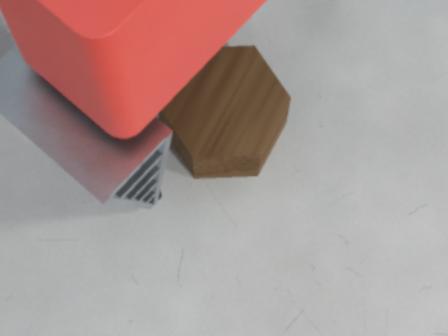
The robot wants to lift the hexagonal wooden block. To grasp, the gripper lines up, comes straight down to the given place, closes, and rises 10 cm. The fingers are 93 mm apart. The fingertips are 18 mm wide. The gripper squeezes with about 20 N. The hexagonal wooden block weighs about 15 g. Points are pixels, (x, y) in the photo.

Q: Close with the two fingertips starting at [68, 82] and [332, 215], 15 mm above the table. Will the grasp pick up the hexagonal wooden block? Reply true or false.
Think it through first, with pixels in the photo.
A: Way in: clear.
The fingers overlap it by 7 mm from their tips.
Width at the pads: 35 mm
Once gripped, the pads press on it head-on.
Weight: about 15 g
Center of mass: [223, 113], 13 mm horizontally from the middle of where it's gripped
The pads can hold that.
Answer: true
